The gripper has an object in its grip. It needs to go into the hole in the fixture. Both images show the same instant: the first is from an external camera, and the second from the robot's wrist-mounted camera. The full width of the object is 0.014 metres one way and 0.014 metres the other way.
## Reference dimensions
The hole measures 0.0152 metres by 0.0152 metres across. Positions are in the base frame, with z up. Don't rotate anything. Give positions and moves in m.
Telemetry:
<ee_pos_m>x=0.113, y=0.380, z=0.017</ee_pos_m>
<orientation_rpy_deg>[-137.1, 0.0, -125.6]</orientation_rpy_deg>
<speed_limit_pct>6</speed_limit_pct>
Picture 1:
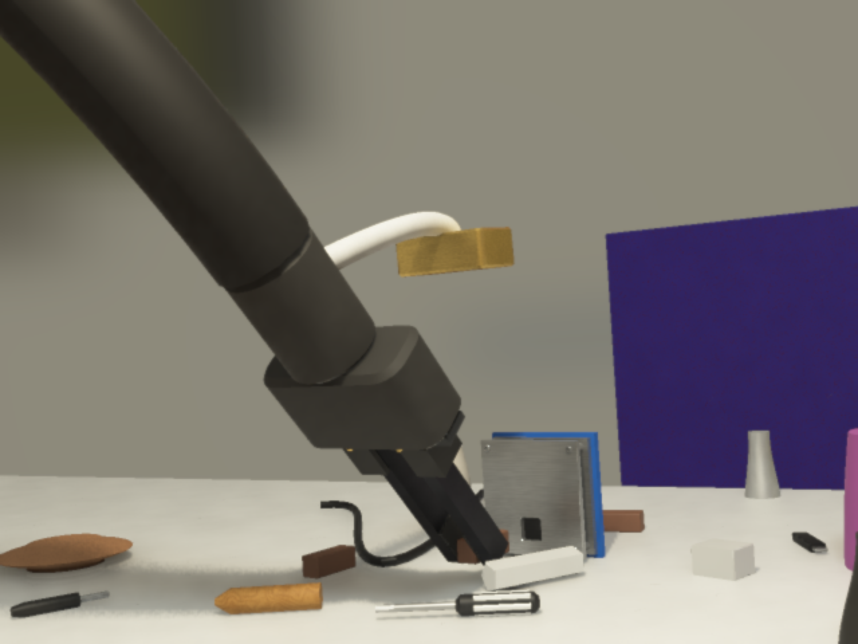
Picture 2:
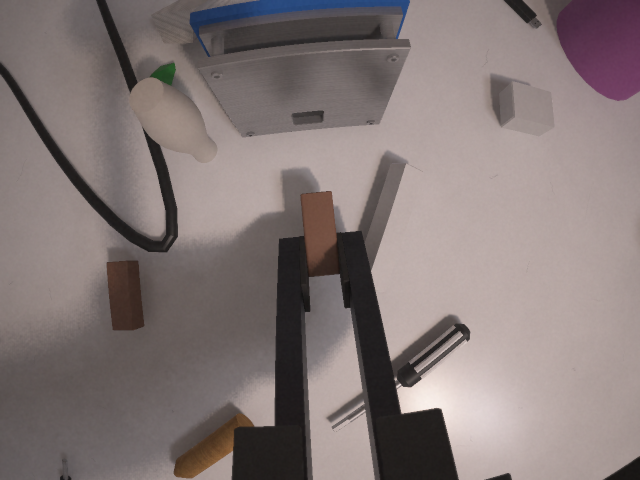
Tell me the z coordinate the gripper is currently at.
0.017

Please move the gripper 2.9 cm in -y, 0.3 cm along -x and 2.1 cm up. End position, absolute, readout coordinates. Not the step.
x=0.110, y=0.351, z=0.038
